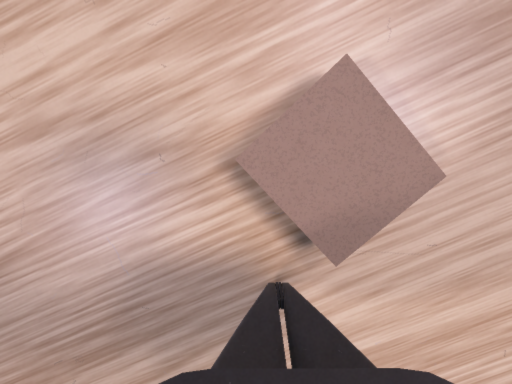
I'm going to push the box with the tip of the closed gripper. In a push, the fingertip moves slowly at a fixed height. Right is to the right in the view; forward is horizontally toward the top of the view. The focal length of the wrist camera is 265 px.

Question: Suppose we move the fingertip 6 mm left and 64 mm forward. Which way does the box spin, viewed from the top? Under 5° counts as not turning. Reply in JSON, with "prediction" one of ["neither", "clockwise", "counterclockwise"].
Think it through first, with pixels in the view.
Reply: The push goes from (278, 286) to (268, 172).
In the view, it goes mostly up.
The center of mass is at (331, 165). Projected to the push's height, it's at (327, 163).
The push's line passes left of the center of mass.
Pushing up, left of the center of mass, turns it clockwise.
Answer: {"prediction": "clockwise"}

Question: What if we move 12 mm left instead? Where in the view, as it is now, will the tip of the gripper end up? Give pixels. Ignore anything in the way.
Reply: (255, 286)

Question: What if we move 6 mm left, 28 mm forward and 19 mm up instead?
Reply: (268, 253)

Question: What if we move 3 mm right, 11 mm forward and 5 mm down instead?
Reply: (282, 263)
